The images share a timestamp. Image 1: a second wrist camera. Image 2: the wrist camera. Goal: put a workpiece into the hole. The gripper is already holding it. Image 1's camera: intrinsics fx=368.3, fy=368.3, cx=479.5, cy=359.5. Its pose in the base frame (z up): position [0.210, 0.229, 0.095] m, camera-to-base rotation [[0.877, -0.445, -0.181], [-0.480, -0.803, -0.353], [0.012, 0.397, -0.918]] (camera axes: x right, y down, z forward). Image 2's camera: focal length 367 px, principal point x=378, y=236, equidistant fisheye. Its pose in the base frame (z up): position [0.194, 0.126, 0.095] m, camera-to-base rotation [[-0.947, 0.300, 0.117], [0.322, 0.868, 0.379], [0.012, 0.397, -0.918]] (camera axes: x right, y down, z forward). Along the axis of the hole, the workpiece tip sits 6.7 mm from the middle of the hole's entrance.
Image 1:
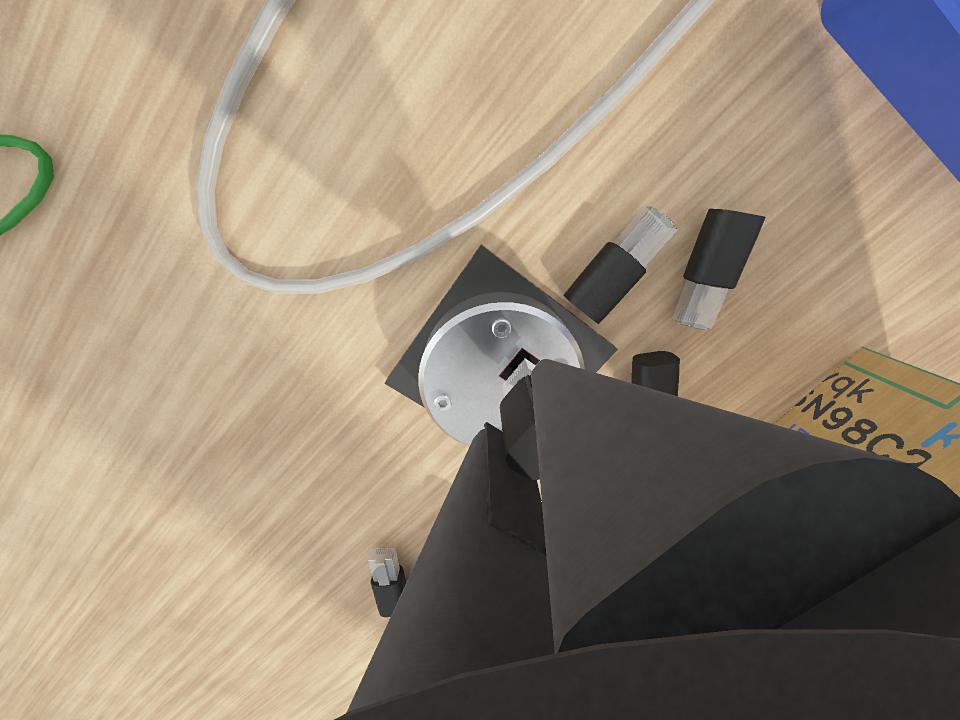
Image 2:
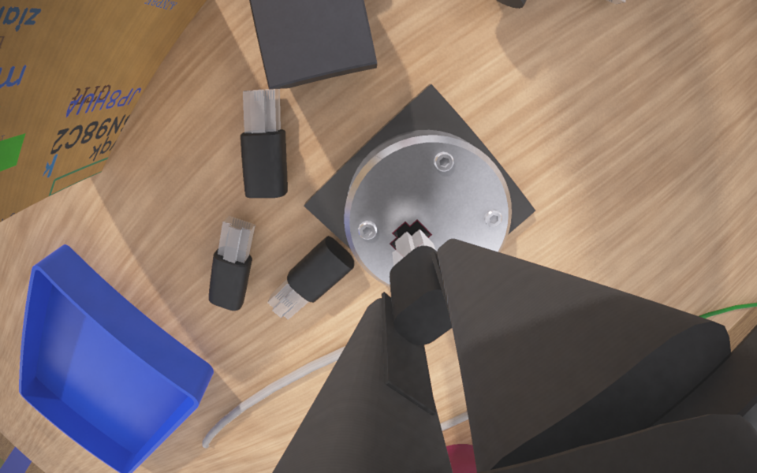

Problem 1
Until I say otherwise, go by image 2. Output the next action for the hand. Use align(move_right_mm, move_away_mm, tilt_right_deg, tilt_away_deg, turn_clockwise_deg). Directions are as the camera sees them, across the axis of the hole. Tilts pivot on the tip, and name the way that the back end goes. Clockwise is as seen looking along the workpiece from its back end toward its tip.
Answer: align(0.0, 0.0, 0, 0, 0)
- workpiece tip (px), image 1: x=521, y=377
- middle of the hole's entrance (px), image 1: x=519, y=368
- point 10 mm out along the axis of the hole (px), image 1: x=522, y=381
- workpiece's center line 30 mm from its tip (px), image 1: x=535, y=430
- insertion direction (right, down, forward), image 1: [-0.01, -0.40, 0.92]
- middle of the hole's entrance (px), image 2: x=410, y=239
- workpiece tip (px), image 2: x=412, y=247
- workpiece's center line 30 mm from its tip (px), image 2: x=424, y=299
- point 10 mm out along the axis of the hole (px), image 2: x=413, y=252
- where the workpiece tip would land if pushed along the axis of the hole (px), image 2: x=410, y=239
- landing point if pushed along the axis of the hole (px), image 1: x=519, y=368
